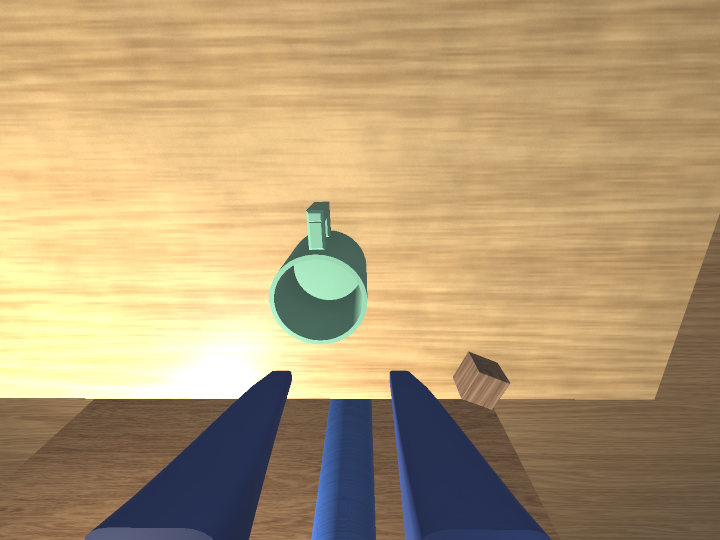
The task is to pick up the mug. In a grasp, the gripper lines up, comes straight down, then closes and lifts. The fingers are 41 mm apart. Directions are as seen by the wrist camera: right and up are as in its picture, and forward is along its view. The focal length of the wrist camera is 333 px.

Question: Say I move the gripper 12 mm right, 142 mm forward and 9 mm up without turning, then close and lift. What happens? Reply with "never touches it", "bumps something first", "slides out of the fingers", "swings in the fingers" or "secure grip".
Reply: bumps something first

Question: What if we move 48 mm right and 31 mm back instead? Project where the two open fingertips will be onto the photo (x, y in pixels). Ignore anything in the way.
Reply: (417, 405) and (543, 405)

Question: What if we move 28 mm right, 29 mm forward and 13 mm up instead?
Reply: (358, 332) and (439, 331)

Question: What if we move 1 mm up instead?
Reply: (291, 373) and (389, 373)

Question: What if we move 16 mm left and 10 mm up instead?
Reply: (252, 353) and (350, 353)
